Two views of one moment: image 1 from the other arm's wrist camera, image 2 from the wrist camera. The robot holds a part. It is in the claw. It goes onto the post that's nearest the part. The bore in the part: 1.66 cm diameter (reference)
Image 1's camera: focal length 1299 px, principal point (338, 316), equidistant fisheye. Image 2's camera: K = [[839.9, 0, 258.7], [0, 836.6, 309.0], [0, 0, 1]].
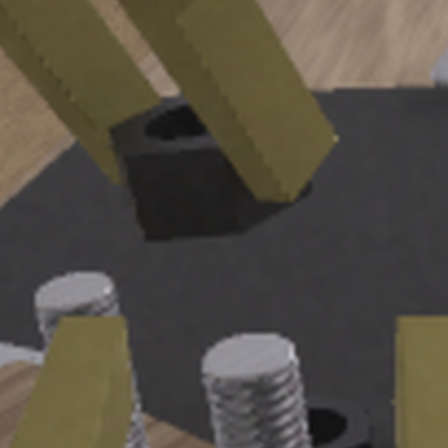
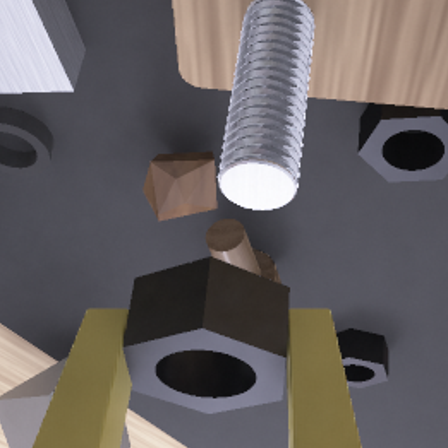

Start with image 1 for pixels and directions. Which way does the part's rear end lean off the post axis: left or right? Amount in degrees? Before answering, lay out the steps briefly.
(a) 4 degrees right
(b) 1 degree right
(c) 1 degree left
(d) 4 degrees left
Leading end at (218, 201)
10 mm back along its center line: (204, 140)
If it were straight, that would be at (208, 139)
The difference has a component of 4.5 px left
At about 6.8 px/mm, that's 4.5 / 6.8 = 0.7 mm
Its rear end leans asin(0.7 / 10) = 4° that way, so its leading end points right
=> d
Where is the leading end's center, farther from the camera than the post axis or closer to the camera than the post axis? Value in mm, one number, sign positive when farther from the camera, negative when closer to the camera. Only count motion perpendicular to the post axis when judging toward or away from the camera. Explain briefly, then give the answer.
Image 1: leading end at (218, 201), post at (248, 354)
Image 2: leading end at (213, 305), post at (257, 187)
Let g be the gap along the axis, d the offset away from image 1's camera, and s the offset to the right in image 1
s ≈ -0.6 mm
In image 1 it looks 23.2 mm out along the axis: 0.88 g + 0.47 d = 23.2
In image 2 it looks -4.8 mm across the axis (right is positive): 0.82 d - 0.58 s = -4.8
Solving: g = 29.7 mm, d = -6.3 mm
=> -6.3
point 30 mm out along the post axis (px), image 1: (220, 184)
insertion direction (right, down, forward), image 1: [0.12, 0.88, 0.45]
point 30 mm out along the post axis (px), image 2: (239, 322)
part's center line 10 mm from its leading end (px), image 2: (207, 356)
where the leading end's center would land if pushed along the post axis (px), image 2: (233, 170)
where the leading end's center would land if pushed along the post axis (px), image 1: (247, 373)
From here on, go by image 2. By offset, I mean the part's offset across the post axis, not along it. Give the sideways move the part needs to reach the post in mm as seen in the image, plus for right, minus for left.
+4.9 mm
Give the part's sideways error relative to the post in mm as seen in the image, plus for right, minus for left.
-4.9 mm
